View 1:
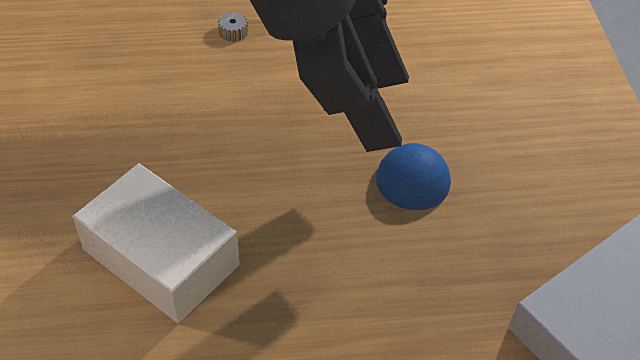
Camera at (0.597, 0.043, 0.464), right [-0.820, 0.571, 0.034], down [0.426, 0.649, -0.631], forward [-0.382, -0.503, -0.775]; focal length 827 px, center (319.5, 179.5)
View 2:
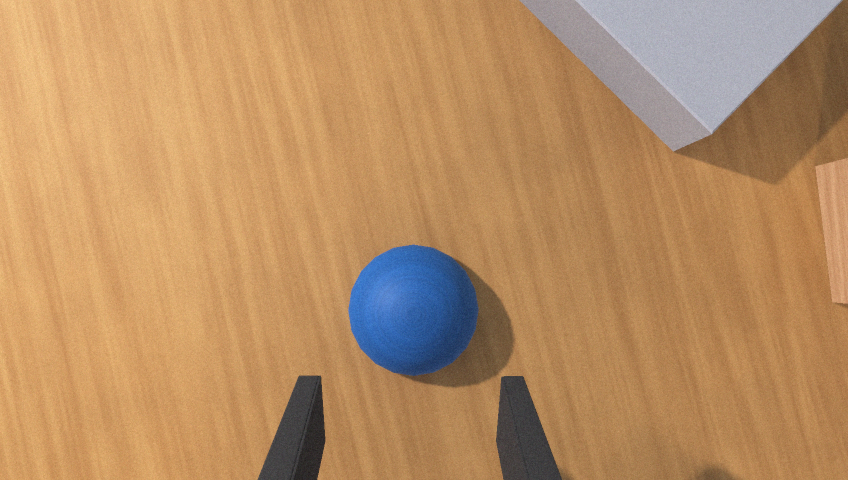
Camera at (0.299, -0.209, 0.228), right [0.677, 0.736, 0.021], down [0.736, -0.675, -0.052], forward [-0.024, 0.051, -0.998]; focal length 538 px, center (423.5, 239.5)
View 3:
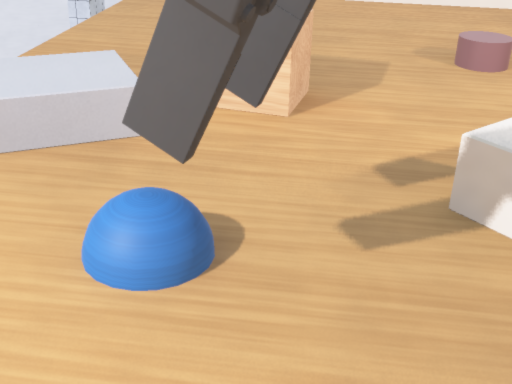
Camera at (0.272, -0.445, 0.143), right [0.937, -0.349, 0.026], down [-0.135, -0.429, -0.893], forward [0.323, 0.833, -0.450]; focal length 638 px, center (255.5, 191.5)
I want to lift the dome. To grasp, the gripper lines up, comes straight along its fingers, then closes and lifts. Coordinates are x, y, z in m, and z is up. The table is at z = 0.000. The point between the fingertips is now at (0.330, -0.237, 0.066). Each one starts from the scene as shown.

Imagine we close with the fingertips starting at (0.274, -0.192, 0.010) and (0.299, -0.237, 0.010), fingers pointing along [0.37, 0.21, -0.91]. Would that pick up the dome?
No

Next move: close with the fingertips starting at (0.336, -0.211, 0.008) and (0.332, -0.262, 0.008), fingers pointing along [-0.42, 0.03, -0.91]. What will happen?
A finger hits the dome on the way in.

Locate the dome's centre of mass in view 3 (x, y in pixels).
(148, 231)

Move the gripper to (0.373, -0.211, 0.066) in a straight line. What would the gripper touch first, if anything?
Nothing
